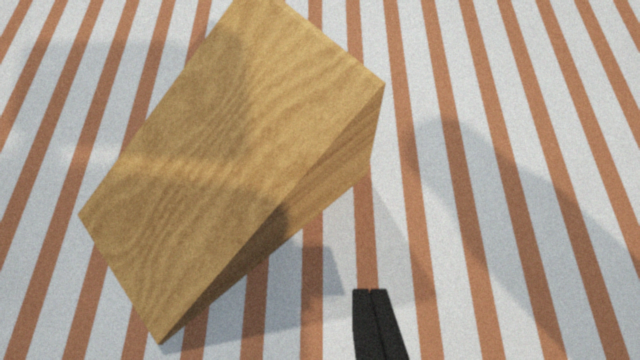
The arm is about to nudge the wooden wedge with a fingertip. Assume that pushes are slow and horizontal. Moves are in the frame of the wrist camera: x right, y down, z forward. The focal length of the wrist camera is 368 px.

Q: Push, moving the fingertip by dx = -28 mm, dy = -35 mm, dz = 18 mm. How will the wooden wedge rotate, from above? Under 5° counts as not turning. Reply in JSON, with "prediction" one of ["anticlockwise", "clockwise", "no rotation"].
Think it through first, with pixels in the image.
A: The push goes from (369, 310) to (266, 171).
In the image, it goes mostly up.
The center of mass is at (246, 151). Projected to the push's height, it's at (245, 147).
The push's line passes through the center of mass.
Pushing up, through the center of mass, slides it with almost no turn.
Answer: {"prediction": "no rotation"}

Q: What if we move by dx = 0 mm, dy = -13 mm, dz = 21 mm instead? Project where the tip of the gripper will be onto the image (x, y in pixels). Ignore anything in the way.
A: (358, 242)
